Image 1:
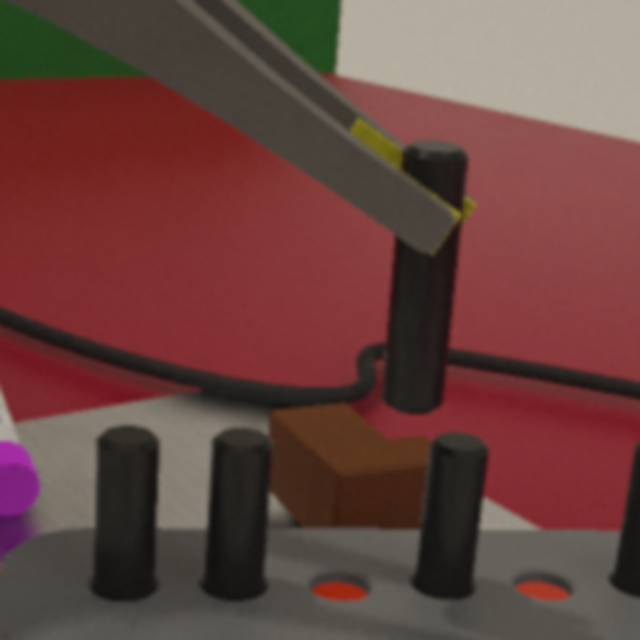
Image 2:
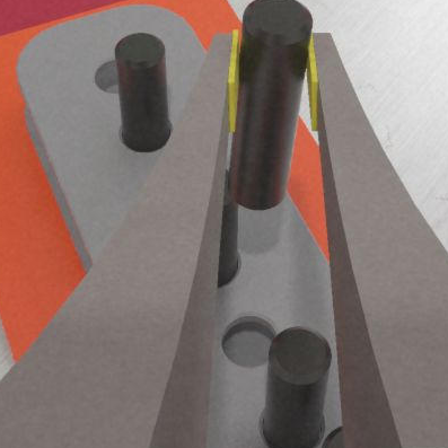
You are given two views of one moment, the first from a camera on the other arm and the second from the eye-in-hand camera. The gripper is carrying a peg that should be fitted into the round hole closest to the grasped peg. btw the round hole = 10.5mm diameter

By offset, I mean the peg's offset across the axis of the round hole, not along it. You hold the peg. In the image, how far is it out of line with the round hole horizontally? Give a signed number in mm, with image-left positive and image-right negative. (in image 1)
-8.8 mm
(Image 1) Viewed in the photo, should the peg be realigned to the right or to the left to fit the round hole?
Left
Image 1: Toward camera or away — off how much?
2.6 mm toward the camera.
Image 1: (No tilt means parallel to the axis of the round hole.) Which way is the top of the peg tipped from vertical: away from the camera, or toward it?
toward
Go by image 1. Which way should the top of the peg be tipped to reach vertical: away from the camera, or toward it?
away
